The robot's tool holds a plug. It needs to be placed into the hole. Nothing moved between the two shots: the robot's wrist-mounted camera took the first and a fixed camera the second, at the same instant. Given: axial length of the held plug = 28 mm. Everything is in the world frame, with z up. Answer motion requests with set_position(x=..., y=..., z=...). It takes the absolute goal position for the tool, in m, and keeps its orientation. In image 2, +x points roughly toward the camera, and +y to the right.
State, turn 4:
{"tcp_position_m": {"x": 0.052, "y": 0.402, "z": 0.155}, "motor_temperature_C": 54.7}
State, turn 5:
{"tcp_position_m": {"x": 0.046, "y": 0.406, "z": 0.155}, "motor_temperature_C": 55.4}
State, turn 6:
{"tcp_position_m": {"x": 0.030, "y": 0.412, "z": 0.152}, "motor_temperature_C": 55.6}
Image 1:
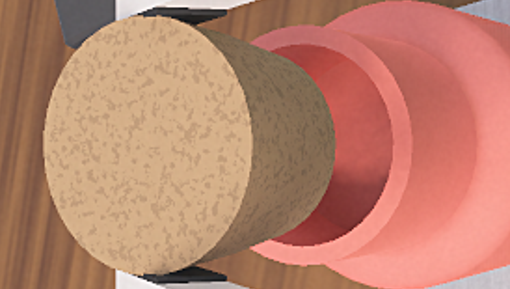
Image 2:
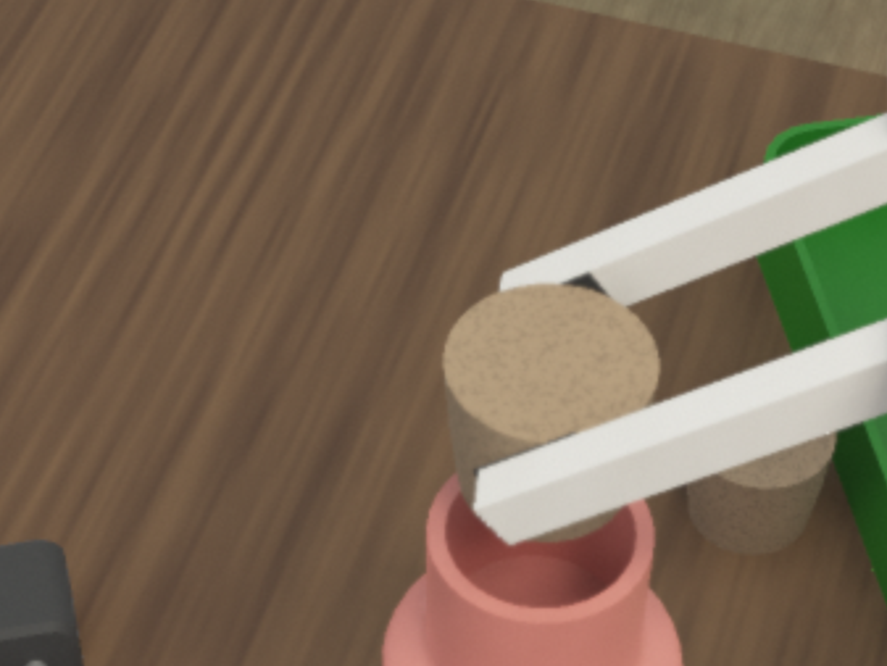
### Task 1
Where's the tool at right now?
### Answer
{"x": 0.030, "y": 0.412, "z": 0.152}
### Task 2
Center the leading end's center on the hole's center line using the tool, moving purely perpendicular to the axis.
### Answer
set_position(x=0.030, y=0.412, z=0.152)
